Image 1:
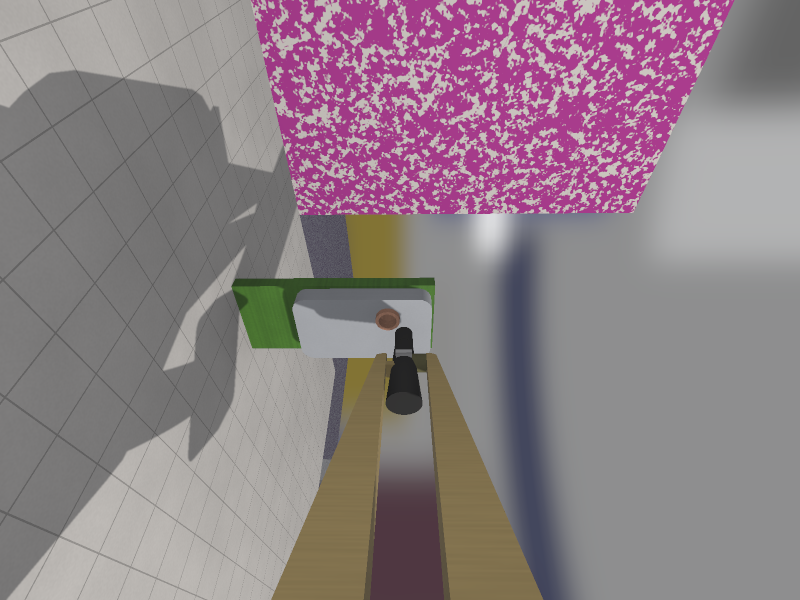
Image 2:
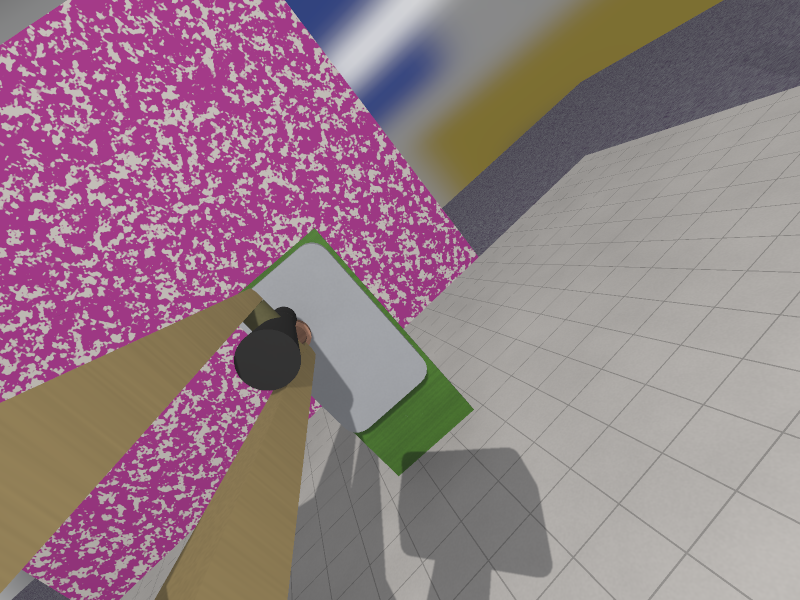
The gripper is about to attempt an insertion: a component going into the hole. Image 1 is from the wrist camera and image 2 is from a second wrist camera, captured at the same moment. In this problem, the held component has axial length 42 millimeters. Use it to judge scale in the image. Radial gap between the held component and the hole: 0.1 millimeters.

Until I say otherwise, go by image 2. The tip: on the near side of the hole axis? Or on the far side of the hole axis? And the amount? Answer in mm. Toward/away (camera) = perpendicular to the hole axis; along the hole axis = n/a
7.1 mm to the near side
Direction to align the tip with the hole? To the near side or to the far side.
Far side
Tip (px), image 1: (403, 332)
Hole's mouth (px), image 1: (387, 321)
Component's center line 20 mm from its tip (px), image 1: (403, 363)
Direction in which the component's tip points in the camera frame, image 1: [0.00, -0.62, 0.78]
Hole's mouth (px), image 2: (294, 337)
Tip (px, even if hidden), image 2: (283, 318)
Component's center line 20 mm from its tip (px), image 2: (277, 334)
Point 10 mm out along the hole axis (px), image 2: (292, 346)
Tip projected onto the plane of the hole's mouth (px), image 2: (284, 315)
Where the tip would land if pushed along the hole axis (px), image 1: (403, 326)
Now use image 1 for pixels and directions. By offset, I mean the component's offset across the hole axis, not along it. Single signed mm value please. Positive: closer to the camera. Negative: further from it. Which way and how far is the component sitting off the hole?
-2.9
